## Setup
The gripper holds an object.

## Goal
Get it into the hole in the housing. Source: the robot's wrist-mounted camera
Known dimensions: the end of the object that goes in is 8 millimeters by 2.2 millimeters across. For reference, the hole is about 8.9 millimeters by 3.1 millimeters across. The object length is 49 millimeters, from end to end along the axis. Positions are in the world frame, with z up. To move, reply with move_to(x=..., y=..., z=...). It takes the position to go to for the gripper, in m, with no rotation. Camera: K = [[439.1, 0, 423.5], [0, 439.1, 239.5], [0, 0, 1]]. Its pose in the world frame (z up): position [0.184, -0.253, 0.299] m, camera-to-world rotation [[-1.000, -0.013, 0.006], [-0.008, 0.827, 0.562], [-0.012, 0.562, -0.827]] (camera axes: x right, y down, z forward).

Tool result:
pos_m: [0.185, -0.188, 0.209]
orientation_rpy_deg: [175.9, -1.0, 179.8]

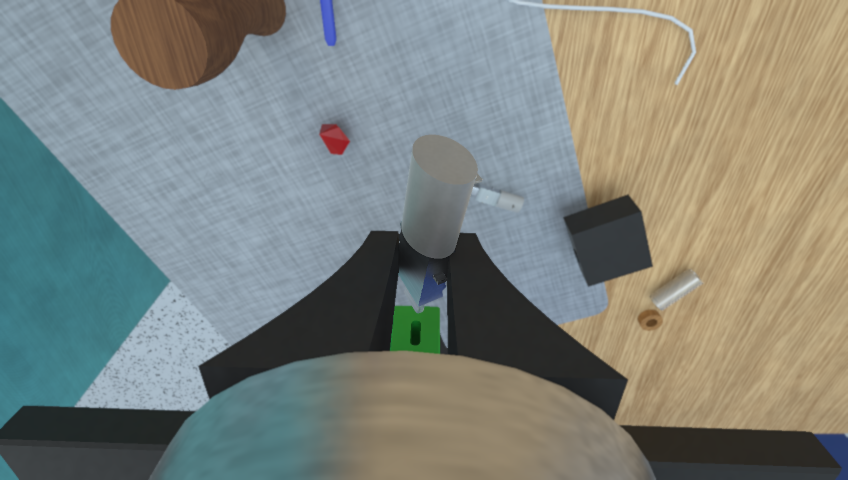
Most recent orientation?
[175.9, -1.0, 179.8]

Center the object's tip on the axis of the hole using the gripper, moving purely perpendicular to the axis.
move_to(x=0.185, y=-0.189, z=0.206)
